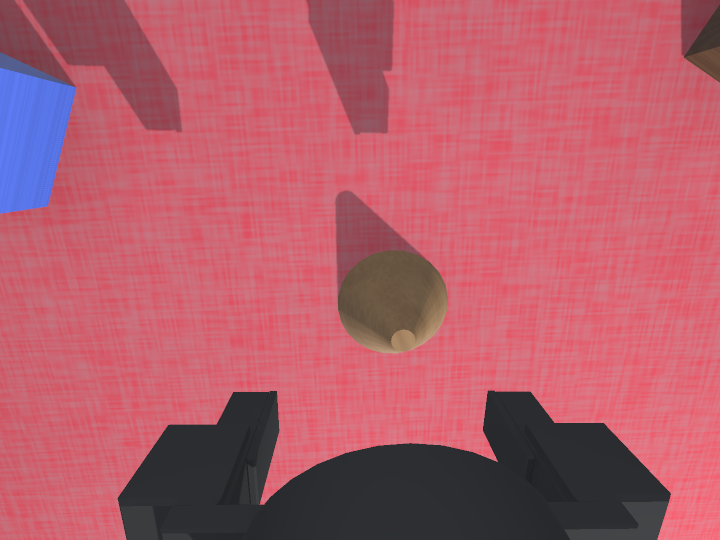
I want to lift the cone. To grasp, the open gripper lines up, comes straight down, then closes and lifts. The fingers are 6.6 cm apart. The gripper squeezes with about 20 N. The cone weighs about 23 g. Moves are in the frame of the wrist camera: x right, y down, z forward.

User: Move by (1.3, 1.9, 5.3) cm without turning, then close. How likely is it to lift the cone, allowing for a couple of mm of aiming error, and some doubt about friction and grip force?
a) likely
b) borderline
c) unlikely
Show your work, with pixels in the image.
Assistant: Open fingertips: (331, 407) and (474, 407)
Their height above the table: 2.7 cm
Way in: clear.
Between the pads: nothing. They close 2.1 cm to the side of it.
Answer: c

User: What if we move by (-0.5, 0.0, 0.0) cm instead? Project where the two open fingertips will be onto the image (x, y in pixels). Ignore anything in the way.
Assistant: (262, 410) and (468, 410)

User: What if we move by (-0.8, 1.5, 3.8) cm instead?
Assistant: (278, 411) and (435, 411)

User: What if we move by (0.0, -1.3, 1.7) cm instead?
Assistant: (288, 356) and (469, 356)

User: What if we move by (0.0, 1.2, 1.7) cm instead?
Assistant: (287, 425) and (468, 424)
